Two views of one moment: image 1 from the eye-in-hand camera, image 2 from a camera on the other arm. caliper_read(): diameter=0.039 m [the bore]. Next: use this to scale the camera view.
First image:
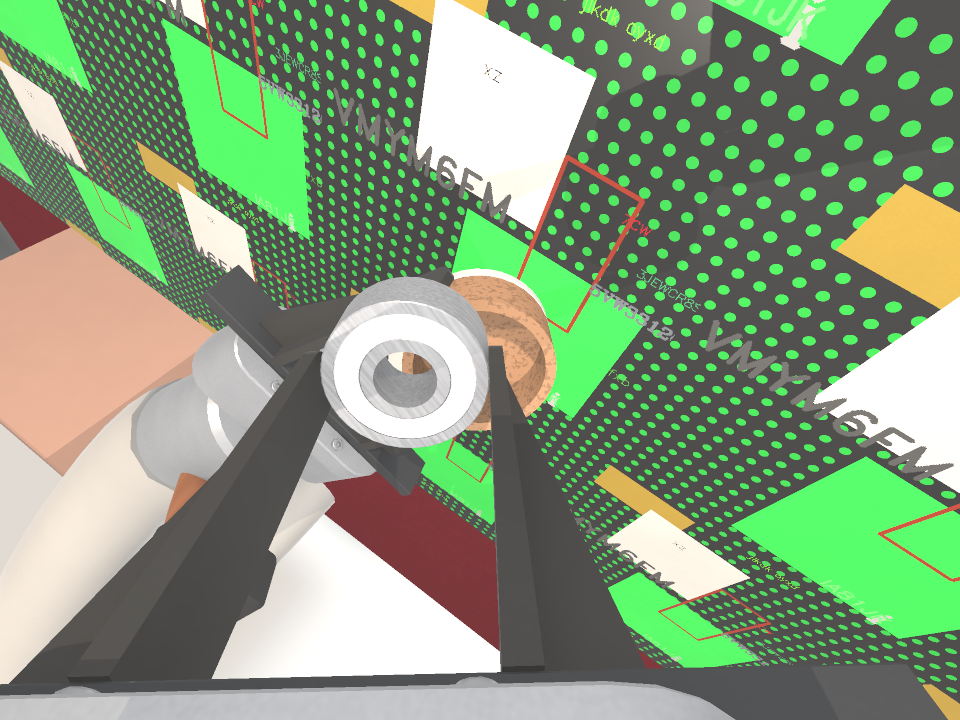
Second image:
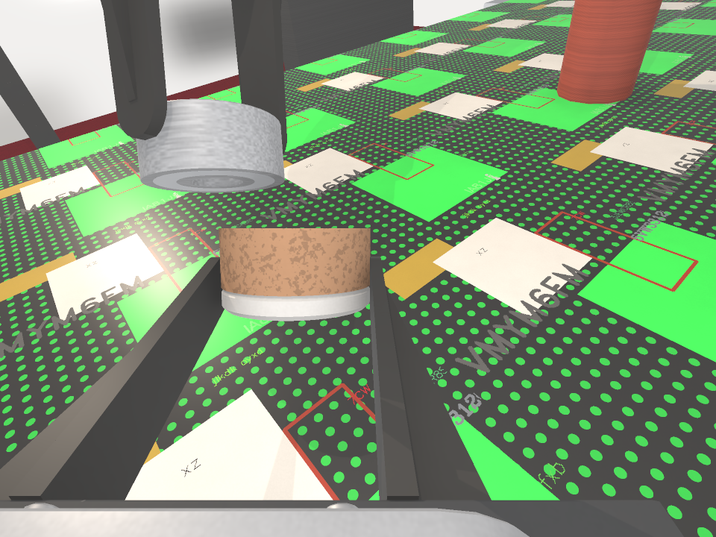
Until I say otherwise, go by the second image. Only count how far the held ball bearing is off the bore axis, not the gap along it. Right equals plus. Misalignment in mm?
-22.6 mm
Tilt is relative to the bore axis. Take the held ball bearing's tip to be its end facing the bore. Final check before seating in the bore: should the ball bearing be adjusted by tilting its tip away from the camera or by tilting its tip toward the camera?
It should be adjusted by tilting its tip 3° away from the camera.
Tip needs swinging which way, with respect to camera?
Away from the camera.
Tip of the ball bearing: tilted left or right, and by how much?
Right by 3°
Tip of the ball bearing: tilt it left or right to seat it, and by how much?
Left by 3°
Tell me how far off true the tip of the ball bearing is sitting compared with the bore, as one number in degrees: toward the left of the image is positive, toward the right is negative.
-3°
